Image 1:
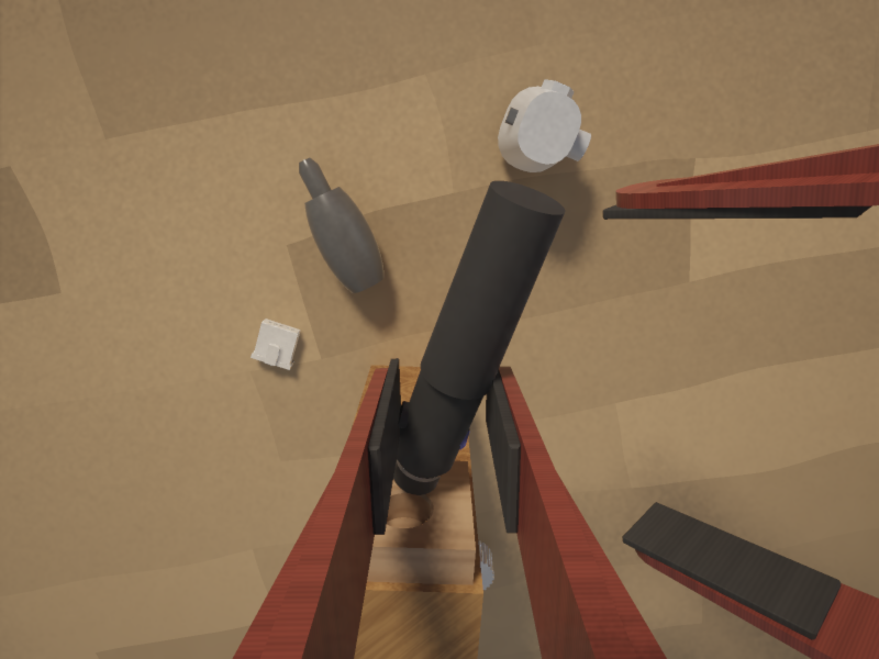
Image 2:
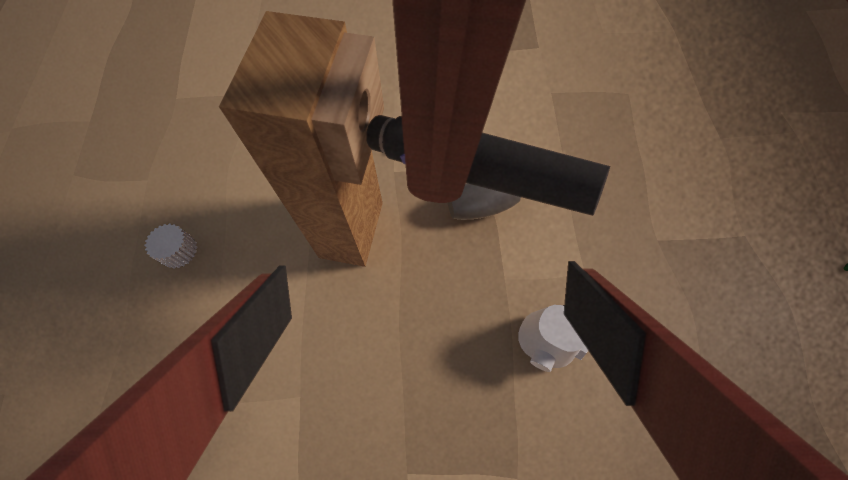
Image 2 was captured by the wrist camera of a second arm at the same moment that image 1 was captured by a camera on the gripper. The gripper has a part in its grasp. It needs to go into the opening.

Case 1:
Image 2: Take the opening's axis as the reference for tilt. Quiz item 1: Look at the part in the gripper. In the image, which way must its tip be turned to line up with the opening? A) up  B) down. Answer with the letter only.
B
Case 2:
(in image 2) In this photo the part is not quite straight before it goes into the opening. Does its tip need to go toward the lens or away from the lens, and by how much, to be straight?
Toward the lens, 19°
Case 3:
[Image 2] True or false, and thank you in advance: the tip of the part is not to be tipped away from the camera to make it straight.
True
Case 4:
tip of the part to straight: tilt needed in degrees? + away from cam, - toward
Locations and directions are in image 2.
-19°
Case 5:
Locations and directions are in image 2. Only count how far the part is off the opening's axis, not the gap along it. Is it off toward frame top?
No
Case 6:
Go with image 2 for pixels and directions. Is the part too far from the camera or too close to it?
Too far from the camera, by 5.1 mm.
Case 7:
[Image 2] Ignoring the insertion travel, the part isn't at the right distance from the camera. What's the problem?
It's too far from the camera.
